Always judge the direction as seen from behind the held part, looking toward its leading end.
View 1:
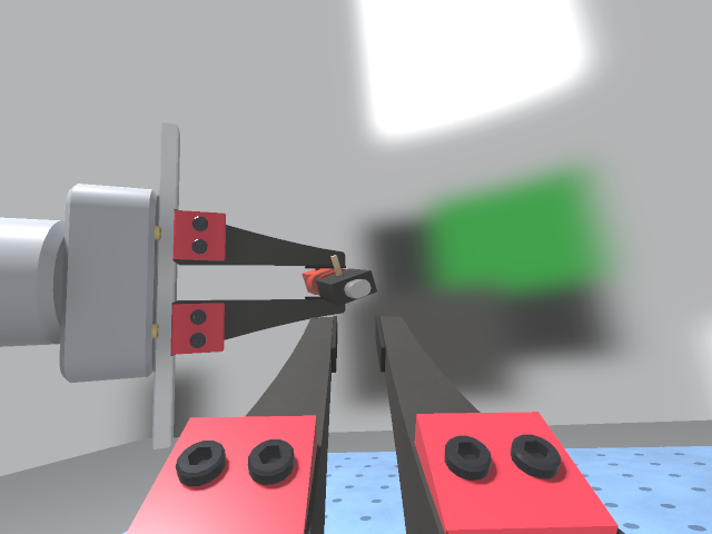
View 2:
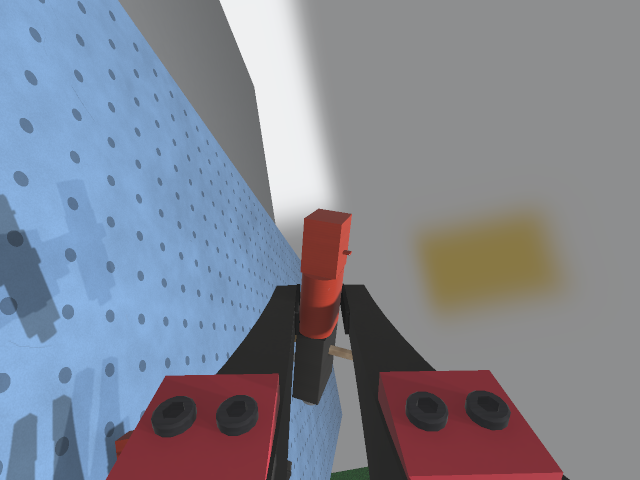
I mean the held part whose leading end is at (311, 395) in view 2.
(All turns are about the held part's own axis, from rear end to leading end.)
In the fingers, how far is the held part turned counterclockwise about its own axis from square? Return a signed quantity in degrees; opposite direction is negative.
-19
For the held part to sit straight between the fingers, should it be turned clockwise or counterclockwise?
counterclockwise
